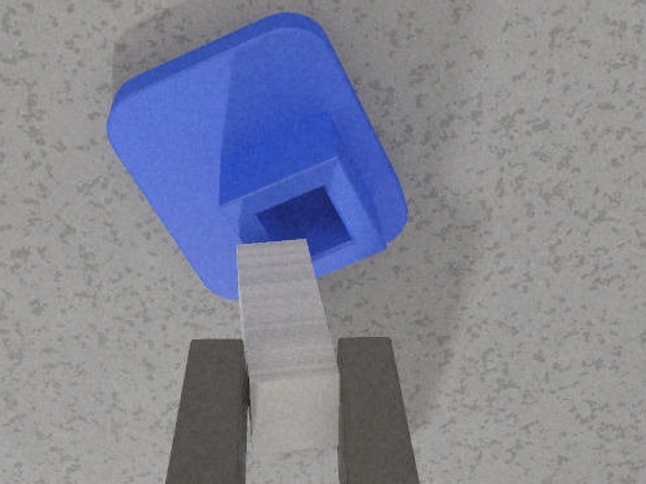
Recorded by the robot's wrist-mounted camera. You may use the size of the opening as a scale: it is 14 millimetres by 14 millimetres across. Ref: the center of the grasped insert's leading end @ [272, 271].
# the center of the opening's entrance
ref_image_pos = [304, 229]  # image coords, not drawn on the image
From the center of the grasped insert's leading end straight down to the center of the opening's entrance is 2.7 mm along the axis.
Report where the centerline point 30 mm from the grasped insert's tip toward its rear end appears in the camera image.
[291, 387]
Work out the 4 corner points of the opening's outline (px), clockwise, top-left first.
[255, 216], [323, 188], [353, 241], [287, 268]
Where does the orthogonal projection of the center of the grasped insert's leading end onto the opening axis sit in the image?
[306, 238]
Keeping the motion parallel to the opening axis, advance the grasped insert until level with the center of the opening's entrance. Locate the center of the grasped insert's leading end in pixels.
[271, 262]
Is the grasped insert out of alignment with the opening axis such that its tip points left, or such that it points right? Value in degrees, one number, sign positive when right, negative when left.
-4
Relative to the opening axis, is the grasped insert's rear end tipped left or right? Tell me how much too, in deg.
Right, 4°
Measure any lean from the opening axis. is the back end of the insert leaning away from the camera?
no
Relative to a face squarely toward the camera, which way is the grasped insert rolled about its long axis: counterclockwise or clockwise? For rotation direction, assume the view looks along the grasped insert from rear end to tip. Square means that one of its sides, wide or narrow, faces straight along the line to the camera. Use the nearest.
Clockwise
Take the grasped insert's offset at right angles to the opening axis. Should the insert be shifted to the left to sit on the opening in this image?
No
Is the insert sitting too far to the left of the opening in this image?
Yes
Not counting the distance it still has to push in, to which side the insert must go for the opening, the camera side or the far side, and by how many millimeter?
To the camera side, 7.1 mm.
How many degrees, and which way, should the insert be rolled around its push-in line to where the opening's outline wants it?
24° counterclockwise.
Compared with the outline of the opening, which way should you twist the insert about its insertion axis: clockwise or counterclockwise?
Twist it counterclockwise.
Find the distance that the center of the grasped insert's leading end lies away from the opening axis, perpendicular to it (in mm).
9.9 mm
